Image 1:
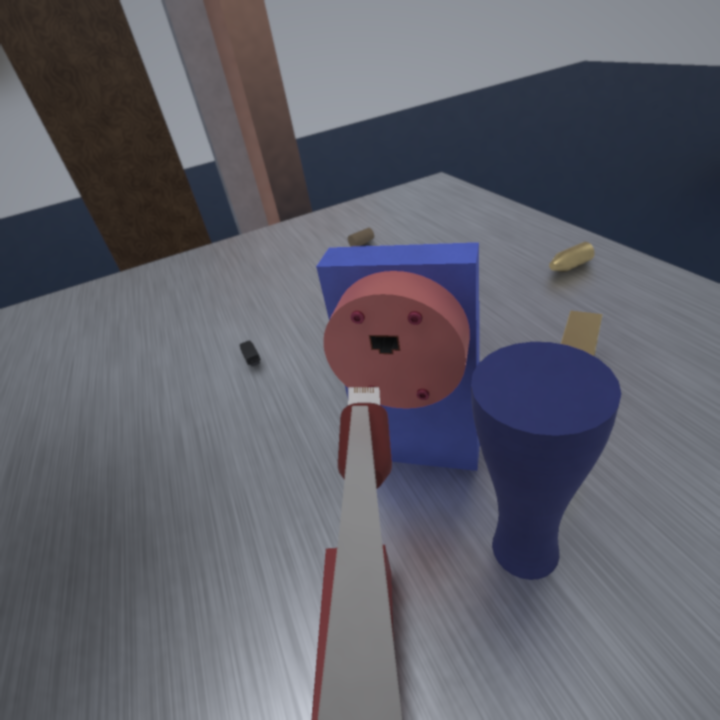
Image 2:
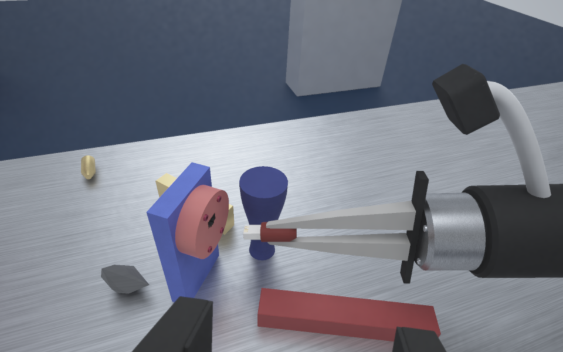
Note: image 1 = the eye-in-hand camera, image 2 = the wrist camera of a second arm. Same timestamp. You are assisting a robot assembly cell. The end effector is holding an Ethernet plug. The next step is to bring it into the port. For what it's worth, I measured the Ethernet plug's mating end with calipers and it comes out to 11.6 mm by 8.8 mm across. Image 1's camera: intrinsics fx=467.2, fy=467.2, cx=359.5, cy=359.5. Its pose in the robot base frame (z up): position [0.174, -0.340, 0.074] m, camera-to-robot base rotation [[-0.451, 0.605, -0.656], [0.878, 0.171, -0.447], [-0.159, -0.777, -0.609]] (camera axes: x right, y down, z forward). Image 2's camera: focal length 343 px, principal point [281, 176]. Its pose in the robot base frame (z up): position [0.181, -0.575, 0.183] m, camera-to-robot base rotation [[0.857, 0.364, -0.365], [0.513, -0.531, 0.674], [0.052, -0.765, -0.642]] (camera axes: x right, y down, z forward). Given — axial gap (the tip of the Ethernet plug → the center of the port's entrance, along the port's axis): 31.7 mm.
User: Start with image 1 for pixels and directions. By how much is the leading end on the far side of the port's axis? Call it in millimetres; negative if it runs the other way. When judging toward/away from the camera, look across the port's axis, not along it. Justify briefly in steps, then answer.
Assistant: Image 1: leading end at [363, 394], port at [384, 342]
Image 2: leading end at [244, 232], port at [211, 220]
Let g be the gap along the axis, d the offset away from image 1's camera, and s the offset to the right in image 1
s ≈ -0.8 mm
In image 1 it looks 21.3 mm out along the axis: 0.64 g + 0.77 d = 21.3
In image 2 it looks 29.5 mm out along the axis: 0.93 g + 0.17 d + 0.32 s = 29.5
Solving: g = 31.8 mm, d = 1.3 mm
Final answer: +1.3

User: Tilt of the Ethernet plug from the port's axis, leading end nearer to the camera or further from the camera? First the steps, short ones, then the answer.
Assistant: Leading end at [363, 394]
10 mm back along its center line: [364, 409]
If it were straight, that would be at [357, 412]
The difference has a component of 4.0 px nearer to the camera
At about 1.8 px/mm, that's 4.0 / 1.8 = 2.2 mm
Its rear end leans asin(2.2 / 10) = 13° that way, so its leading end points further from the camera
Final answer: Further

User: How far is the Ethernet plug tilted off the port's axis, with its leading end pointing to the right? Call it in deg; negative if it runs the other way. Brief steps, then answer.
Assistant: Leading end at [363, 394]
10 mm back along its center line: [364, 409]
If it were straight, that would be at [357, 412]
The difference has a component of 5.6 px to the right
At about 2.71 px/mm, that's 5.6 / 2.71 = 2.1 mm
Its rear end leans asin(2.1 / 10) = 12° that way, so its leading end points to the left
Final answer: -12

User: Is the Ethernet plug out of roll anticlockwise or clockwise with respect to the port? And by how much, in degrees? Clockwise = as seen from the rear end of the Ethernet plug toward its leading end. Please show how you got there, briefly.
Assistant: Across its leading end, its midline runs from [348, 394] to [378, 394]
Matched to the port, that would run from [349, 395] to [378, 392]
So it's rolled about 8° clockwise
Final answer: Clockwise, 8°

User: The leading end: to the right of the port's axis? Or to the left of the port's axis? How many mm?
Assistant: Left, 0.8 mm

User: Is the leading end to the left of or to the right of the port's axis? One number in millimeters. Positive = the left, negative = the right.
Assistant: +0.8
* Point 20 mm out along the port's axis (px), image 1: [373, 372]
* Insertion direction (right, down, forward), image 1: [0.26, -0.63, 0.73]
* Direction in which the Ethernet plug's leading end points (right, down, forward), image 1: [0.00, -0.52, 0.86]
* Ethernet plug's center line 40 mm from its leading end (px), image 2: [290, 231]
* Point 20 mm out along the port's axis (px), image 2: [232, 226]
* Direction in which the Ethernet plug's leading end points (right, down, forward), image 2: [-1.00, 0.02, 0.08]
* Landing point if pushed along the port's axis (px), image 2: [211, 222]
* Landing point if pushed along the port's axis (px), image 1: [382, 344]

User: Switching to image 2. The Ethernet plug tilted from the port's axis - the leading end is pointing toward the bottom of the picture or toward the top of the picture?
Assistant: Down

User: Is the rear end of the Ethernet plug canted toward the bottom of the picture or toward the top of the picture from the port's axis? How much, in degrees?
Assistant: Up, 17°
